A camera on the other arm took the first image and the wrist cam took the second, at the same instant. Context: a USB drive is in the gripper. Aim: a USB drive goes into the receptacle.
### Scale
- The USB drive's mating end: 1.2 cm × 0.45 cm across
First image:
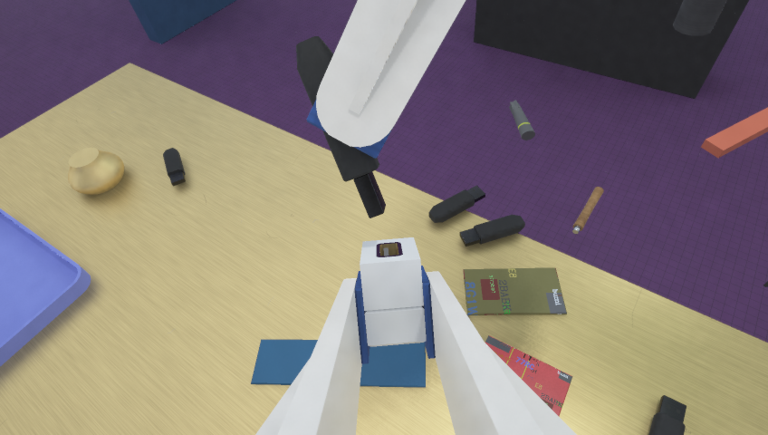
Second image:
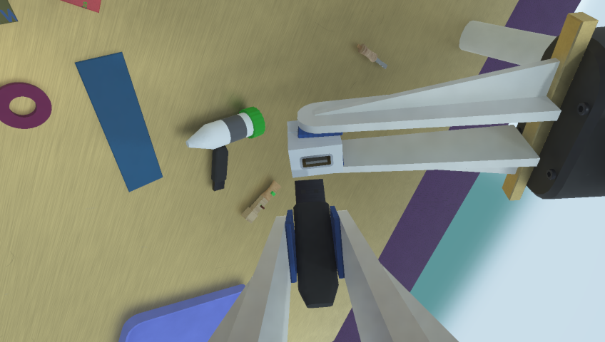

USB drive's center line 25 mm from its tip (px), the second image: (313,237)

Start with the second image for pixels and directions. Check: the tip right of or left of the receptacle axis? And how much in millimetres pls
4.3 mm left

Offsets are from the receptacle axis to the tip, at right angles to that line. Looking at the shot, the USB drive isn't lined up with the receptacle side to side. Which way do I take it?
Right
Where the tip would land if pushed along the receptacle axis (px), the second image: (307,166)
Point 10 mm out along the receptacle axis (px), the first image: (386,215)

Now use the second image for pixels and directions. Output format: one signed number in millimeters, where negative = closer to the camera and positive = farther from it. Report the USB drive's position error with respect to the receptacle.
2.3

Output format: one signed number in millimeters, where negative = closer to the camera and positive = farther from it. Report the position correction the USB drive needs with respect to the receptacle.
-2.3
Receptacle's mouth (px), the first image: (389,249)
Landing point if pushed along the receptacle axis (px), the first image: (381,246)

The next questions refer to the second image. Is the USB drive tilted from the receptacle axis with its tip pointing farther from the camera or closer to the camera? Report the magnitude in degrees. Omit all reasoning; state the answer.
16.9° closer

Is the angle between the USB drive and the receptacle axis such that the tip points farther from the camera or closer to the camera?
Closer
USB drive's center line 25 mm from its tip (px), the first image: (345,130)
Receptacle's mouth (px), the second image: (316,161)
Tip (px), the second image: (308,182)
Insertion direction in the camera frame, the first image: [0.08, 0.98, 0.20]
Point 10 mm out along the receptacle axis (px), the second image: (318,176)
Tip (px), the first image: (378,211)
